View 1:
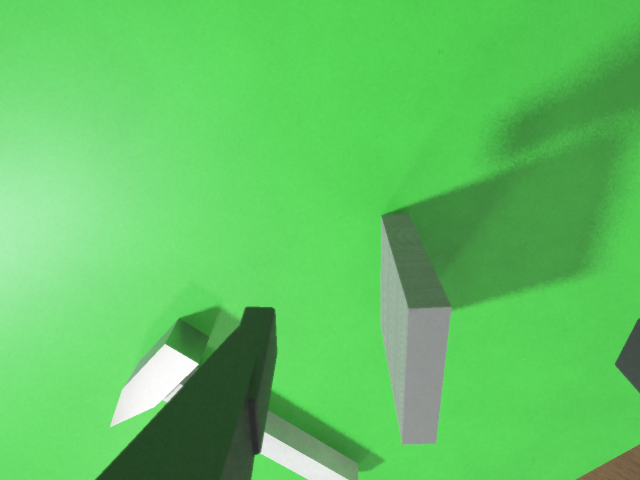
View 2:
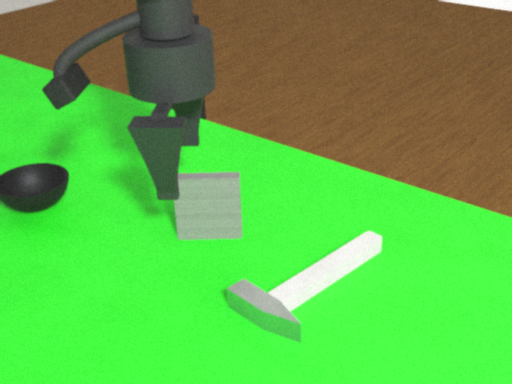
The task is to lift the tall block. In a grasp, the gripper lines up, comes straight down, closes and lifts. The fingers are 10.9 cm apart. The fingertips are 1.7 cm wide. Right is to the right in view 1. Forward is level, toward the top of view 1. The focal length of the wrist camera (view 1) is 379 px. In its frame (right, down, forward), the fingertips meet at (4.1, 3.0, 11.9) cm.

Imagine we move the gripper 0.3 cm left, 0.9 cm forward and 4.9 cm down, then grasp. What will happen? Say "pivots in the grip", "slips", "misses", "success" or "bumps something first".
success
